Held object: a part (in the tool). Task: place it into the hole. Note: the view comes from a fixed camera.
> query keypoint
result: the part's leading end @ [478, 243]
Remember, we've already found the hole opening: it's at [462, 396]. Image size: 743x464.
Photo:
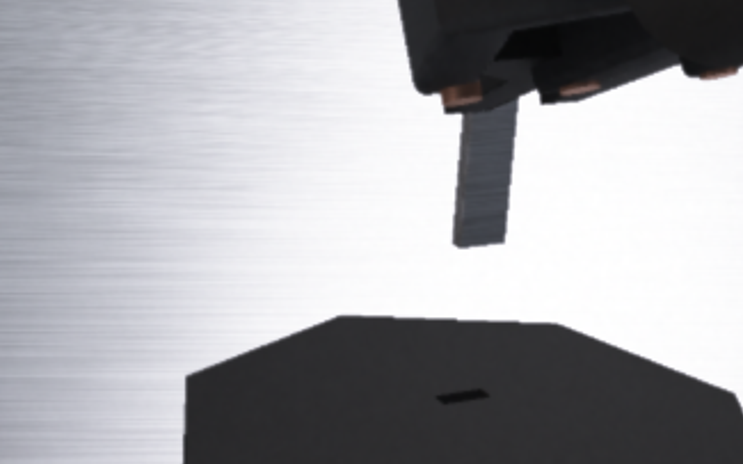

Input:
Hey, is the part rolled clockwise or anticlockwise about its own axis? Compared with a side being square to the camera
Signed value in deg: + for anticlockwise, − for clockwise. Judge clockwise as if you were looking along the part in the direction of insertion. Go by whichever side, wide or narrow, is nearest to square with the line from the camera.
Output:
31

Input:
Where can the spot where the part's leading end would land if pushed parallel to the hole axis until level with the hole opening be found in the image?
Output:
[463, 405]

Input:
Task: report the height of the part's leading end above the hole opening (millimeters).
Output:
23

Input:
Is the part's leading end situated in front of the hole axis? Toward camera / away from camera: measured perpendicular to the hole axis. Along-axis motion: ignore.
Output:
Yes

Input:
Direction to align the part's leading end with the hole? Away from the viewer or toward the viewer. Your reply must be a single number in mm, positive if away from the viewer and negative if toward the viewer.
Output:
3

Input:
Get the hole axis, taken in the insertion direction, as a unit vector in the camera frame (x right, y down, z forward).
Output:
[-0.11, 0.89, 0.44]

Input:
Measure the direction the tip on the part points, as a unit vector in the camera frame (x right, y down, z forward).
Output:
[-0.11, 0.89, 0.44]

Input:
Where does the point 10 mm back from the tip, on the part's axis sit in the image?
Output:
[485, 169]
